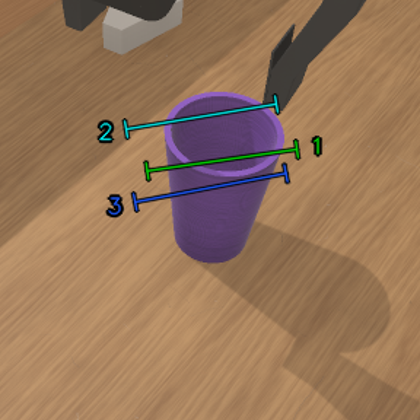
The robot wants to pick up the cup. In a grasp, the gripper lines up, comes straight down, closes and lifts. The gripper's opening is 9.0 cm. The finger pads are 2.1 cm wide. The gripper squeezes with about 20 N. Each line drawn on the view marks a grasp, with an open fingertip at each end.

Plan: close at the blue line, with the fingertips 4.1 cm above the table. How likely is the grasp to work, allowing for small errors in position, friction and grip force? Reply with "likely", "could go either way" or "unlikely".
likely
